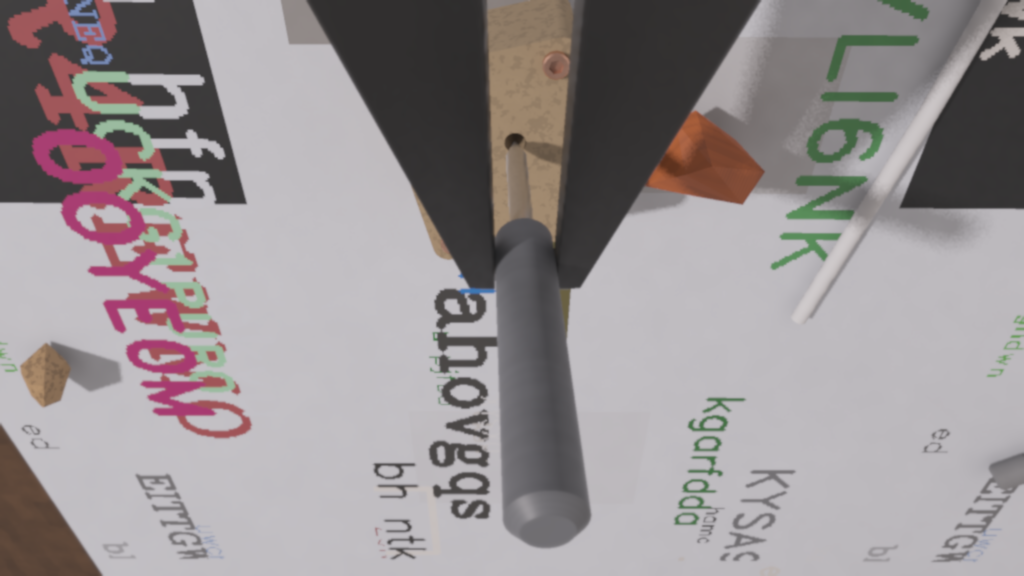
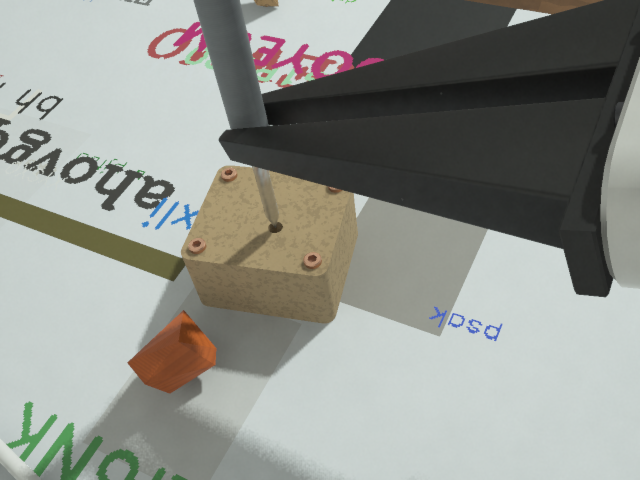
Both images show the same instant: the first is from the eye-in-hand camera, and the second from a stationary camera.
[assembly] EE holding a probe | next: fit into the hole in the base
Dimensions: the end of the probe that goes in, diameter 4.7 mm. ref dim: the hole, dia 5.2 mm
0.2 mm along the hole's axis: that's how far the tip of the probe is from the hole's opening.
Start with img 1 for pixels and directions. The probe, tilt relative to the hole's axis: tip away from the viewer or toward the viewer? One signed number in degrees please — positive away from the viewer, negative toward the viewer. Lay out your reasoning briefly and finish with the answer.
If it were straight, the probe would be seen about 28° from end-on
It's seen about 27° from end-on
Its rear end leans 28 - 27 = 1° toward the viewer, so its tip points away from the viewer
Answer: 1

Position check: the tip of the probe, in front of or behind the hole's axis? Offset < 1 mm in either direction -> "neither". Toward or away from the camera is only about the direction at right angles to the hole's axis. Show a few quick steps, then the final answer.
Img 1: tip at (514, 143), hole at (515, 142)
Img 2: tip at (275, 226), hole at (275, 227)
Let g be the gap along the axis, d the offset away from img 1's camera, and s the offset to the right in img 1
s ≈ -0.1 mm
In img 1 it looks 0.0 mm out along the axis: 0.47 g + 0.88 d = 0.0
In img 2 it looks 0.1 mm out along the axis: 0.67 g + 0.46 d - 0.58 s = 0.1
Solving: g = 0.1 mm, d = -0.1 mm
Answer: neither

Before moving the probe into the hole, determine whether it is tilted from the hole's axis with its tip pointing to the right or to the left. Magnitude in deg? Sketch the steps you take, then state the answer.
Tip at (514, 143)
50 mm back along its center line: (526, 272)
If it were straight, that would be at (515, 276)
The difference has a component of 10.2 px to the right
At about 5.61 px/mm, that's 10.2 / 5.61 = 1.8 mm
Its rear end leans asin(1.8 / 50) = 2° that way, so its tip points to the left
Answer: 2° left
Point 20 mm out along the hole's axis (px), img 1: (515, 188)
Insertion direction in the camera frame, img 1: [0.00, -0.63, 0.77]
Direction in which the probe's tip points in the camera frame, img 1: [-0.04, -0.62, 0.79]
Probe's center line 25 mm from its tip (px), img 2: (262, 177)
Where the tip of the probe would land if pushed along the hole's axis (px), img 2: (275, 227)
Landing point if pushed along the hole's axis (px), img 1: (514, 142)

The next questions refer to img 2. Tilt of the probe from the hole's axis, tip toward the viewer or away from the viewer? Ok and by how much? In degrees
2° away
